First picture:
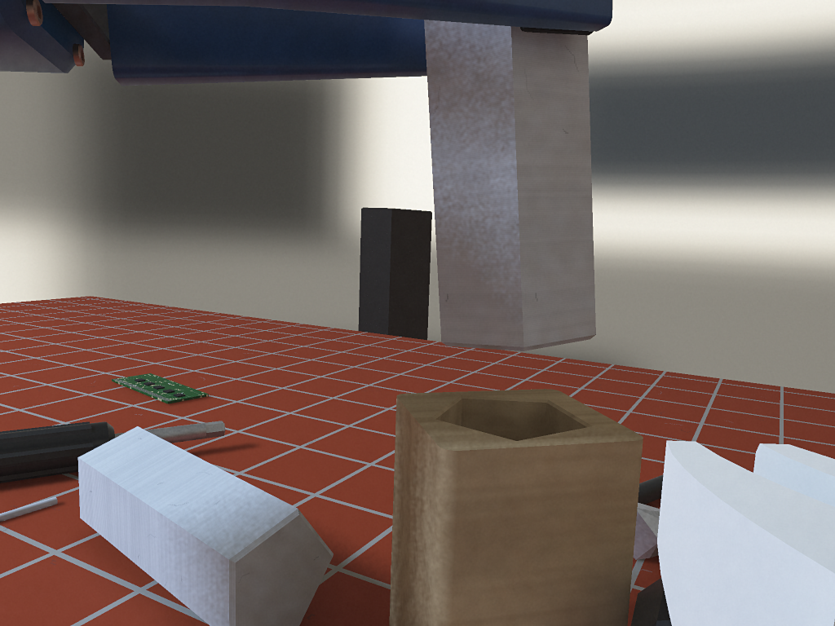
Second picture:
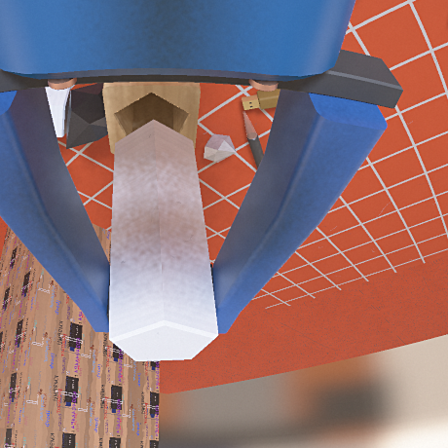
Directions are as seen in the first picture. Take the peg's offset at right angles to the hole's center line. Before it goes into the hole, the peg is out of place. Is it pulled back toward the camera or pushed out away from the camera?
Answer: Pushed out
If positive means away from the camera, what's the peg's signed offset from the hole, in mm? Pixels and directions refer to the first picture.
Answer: +1.9 mm
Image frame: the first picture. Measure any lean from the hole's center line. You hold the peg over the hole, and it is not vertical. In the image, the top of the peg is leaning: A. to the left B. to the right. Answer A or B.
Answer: A
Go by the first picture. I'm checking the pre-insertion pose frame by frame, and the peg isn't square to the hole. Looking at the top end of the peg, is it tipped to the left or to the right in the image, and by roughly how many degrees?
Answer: To the left, about 5°
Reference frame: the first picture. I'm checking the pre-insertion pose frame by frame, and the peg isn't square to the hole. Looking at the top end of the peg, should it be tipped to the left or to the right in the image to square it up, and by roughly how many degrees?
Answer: To the right, about 5°
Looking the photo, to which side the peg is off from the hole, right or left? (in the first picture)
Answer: Right
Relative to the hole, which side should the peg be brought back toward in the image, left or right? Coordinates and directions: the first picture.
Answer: Left
